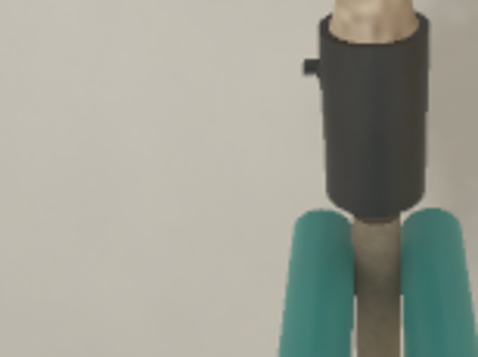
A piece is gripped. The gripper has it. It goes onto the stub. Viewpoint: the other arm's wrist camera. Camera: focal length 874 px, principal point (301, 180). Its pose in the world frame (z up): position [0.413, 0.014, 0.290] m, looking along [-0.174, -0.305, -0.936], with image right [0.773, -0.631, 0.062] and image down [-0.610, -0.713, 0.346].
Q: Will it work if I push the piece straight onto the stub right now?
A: Yes. It's lined up and straight, so guide it straight on.

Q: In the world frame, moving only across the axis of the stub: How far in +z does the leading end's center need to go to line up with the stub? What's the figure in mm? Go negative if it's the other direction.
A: 0.2

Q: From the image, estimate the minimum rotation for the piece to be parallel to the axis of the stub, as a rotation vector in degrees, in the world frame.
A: [0, 0, 0]

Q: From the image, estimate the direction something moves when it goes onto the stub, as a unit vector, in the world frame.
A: [-0.56, -0.80, -0.21]
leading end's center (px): (375, 189)
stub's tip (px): (376, 211)
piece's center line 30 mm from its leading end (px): (373, 29)
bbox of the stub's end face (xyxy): [352, 197, 400, 225]
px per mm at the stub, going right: 5.7
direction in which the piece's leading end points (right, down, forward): [0.06, 0.84, 0.54]
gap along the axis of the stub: 4.4 mm
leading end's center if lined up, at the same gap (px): (376, 190)
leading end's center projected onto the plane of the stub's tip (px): (375, 210)
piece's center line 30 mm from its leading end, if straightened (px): (373, 29)
